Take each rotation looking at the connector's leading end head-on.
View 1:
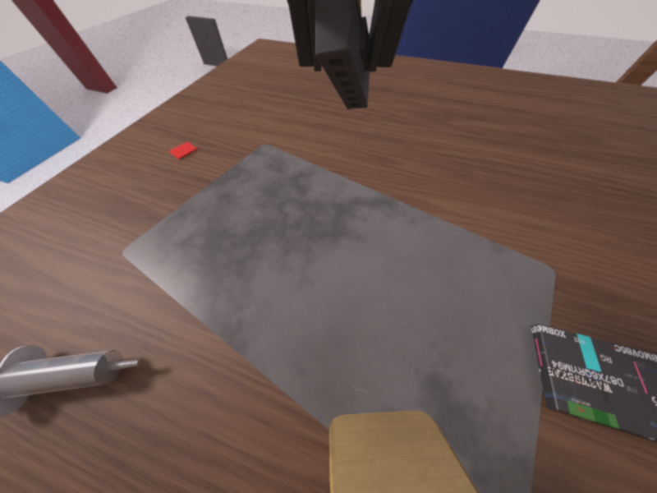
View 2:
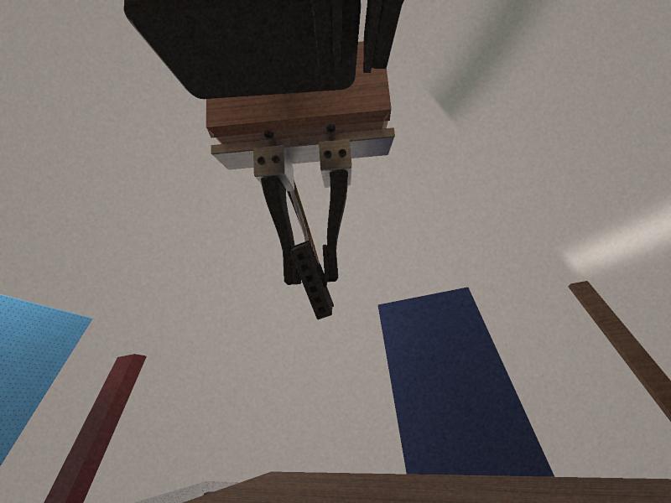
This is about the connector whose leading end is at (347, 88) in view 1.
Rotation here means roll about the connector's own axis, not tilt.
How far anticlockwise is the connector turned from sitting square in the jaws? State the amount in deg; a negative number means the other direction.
+15
